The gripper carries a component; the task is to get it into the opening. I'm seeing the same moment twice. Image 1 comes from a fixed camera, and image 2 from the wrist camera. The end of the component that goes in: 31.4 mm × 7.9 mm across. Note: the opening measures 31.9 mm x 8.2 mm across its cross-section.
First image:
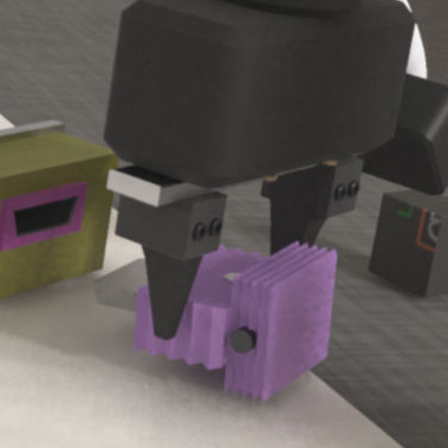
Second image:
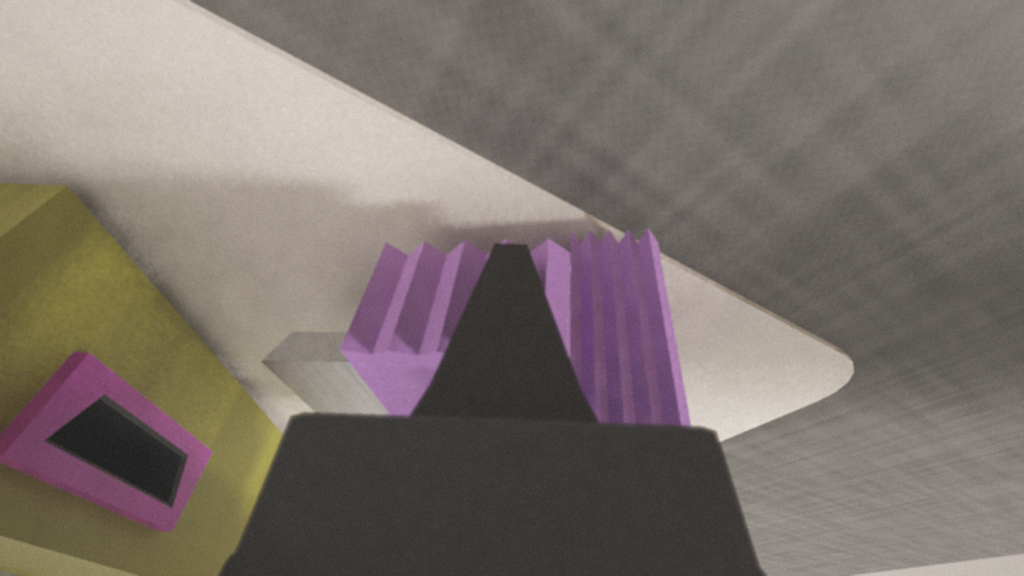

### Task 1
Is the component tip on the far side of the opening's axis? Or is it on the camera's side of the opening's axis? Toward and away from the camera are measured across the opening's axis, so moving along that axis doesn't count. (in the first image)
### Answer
far side
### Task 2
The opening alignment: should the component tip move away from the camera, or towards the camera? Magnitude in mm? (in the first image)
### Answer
towards, 8 mm
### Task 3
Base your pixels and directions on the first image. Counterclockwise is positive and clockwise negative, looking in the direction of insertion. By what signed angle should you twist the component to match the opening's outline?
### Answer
-2°
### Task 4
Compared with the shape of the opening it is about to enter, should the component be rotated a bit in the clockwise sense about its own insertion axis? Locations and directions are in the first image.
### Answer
Yes
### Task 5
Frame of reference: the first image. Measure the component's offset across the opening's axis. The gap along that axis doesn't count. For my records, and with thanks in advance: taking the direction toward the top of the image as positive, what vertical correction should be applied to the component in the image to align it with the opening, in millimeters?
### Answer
+11 mm
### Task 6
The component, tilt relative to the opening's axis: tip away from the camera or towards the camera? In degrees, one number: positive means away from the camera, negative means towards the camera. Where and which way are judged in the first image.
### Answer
-6
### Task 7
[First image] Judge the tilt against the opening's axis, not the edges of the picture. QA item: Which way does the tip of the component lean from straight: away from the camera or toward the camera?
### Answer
The tip leans 6° toward the camera.
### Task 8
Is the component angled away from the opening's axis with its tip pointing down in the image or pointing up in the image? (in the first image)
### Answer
down
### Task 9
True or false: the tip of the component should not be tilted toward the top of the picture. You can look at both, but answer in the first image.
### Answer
False
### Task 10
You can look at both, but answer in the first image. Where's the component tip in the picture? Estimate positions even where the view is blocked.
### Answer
(115, 280)
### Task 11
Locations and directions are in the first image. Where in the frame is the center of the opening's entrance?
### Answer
(45, 216)
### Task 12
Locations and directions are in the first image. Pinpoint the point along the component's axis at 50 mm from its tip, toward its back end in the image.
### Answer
(256, 313)
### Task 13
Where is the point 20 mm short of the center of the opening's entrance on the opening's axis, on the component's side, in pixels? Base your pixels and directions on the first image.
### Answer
(93, 234)
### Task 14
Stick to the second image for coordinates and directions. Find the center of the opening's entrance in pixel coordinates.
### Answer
(135, 453)
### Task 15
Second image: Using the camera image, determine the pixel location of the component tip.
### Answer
(311, 384)
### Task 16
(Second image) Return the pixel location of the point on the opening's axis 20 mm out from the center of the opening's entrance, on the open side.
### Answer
(244, 456)
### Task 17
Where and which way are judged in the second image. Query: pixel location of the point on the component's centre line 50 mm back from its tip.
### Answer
(561, 393)
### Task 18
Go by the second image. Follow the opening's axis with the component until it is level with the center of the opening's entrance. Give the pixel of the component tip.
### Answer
(167, 379)
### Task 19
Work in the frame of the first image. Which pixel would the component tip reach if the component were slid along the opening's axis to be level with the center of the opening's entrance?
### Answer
(46, 253)
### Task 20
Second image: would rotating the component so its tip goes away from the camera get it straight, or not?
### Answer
no
